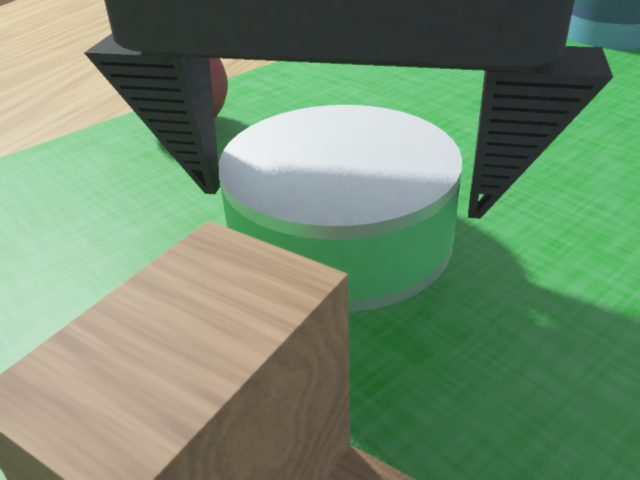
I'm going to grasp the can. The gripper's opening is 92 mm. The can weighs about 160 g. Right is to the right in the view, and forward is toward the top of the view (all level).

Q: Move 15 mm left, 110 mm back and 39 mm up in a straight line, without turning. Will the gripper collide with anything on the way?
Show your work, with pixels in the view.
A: Path of the gripper's tip: (337, 201) to (262, 352)
Height above the table: 19 mm to 59 mm
Nothing is in the way.
Answer: No.
